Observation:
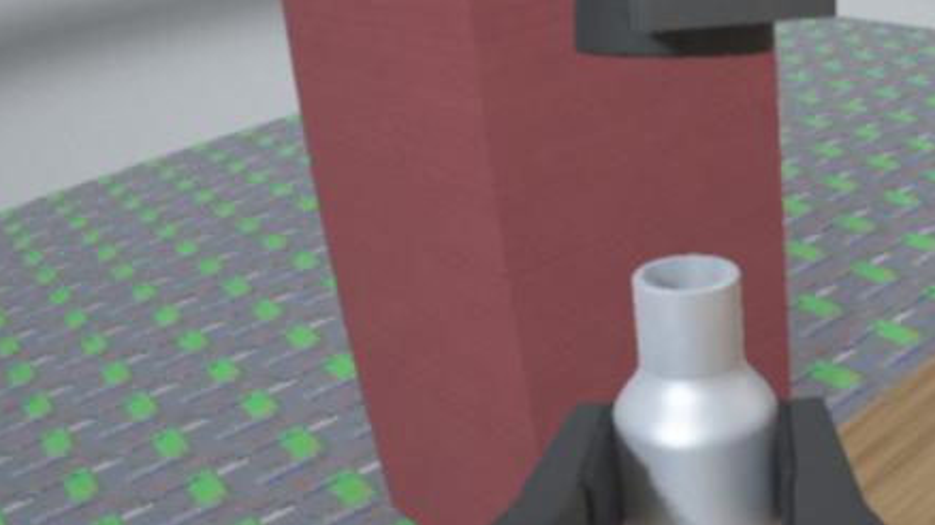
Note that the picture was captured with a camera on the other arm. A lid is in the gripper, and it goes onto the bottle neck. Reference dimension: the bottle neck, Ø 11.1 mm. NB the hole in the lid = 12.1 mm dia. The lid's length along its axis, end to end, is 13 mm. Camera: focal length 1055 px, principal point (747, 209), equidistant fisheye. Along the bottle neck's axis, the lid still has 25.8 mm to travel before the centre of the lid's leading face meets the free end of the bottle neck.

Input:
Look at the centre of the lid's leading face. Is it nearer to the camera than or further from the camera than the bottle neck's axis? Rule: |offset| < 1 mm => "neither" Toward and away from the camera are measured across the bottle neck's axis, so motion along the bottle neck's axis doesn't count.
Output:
nearer

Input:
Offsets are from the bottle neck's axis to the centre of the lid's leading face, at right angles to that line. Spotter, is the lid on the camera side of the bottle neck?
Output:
Yes

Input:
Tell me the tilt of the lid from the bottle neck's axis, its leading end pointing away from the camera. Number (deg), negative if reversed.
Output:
-4

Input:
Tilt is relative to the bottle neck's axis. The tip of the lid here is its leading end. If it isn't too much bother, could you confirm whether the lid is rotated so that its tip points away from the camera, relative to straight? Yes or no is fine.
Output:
No

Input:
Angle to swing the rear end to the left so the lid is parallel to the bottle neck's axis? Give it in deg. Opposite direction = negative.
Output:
3

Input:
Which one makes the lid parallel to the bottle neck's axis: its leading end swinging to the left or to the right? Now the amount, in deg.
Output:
right, 3 degrees
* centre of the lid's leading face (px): (674, 50)
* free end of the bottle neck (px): (685, 272)
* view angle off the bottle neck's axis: 70 degrees
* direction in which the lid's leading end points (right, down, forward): [-0.01, 0.97, 0.23]
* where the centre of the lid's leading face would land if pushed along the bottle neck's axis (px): (692, 345)
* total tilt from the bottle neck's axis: 5 degrees
